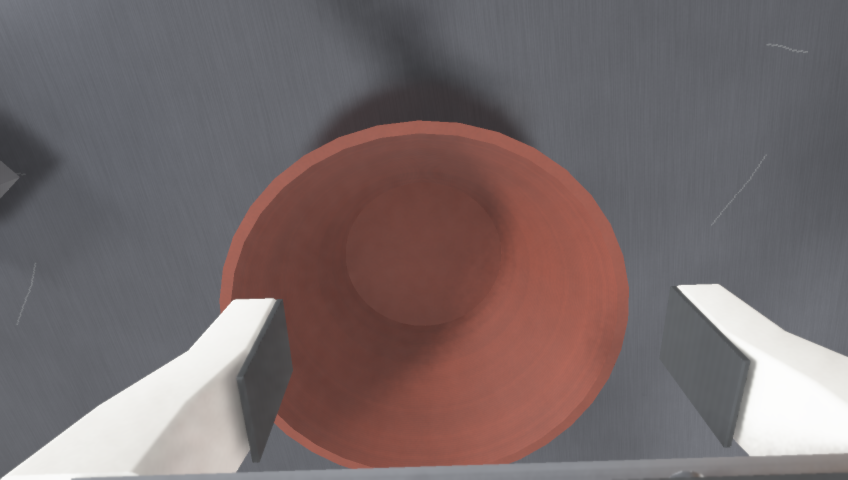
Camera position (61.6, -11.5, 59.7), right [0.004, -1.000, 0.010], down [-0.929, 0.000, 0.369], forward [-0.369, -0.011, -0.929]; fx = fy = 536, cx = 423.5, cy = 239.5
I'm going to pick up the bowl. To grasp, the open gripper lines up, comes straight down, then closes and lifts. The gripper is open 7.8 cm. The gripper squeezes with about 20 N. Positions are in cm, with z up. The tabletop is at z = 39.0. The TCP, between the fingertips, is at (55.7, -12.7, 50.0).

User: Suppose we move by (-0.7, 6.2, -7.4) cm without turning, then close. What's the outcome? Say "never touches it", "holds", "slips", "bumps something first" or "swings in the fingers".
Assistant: swings in the fingers

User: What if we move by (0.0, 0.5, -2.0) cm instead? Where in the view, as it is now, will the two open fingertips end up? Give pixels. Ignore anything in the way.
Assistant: (286, 291) and (607, 280)

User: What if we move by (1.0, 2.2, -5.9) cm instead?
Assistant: (257, 202) and (514, 194)

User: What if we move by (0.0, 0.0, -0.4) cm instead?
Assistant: (292, 324) and (655, 312)

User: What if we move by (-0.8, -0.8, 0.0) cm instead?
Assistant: (331, 368) and (696, 356)
